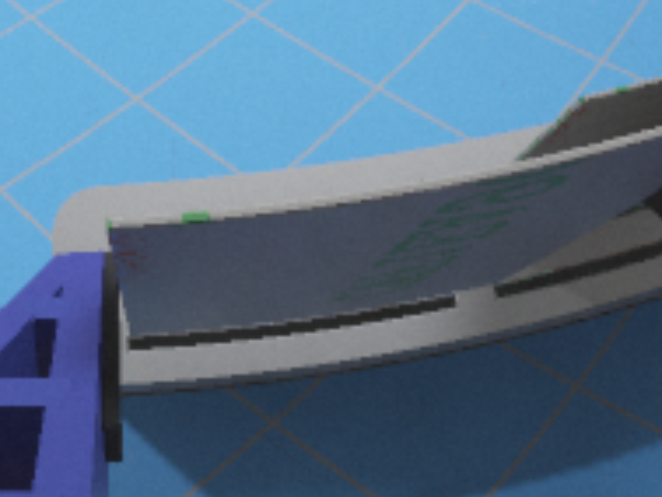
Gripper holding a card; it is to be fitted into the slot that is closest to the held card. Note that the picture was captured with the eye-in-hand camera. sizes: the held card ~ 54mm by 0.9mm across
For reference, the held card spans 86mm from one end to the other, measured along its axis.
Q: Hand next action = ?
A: It's lined up and straight, so push it straight in.
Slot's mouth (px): x=296, y=327
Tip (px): x=318, y=313
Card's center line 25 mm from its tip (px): x=346, y=291
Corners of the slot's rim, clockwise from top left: x=128, y=337, x=455, y=294, x=457, y=306, x=129, y=350
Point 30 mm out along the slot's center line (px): x=322, y=307
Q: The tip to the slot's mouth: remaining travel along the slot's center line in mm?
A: Hard to tell when looking along the axis: probably 17 to 37 mm. A side view would help.
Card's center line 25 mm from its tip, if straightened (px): x=346, y=291
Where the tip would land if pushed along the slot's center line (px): x=296, y=330
